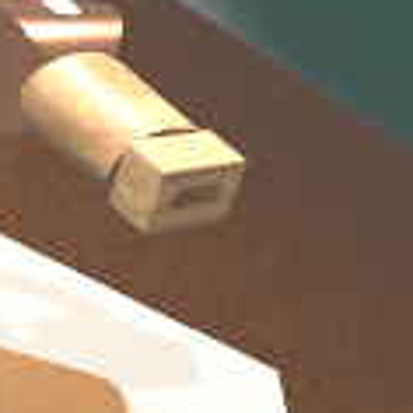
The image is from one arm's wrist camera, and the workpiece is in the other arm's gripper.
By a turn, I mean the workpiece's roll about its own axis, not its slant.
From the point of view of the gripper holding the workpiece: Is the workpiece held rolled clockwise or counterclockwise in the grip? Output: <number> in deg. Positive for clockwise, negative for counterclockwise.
+18

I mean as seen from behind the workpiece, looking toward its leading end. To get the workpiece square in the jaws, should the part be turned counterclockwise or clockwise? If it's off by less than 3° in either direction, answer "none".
Counterclockwise
